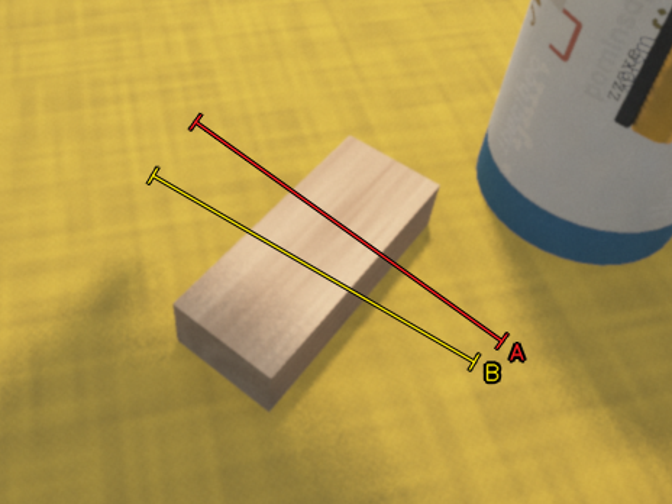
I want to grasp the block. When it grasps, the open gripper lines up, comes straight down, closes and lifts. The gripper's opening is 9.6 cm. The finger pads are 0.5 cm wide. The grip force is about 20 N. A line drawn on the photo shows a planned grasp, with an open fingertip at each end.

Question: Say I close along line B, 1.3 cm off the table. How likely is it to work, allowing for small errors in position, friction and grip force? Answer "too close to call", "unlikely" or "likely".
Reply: likely
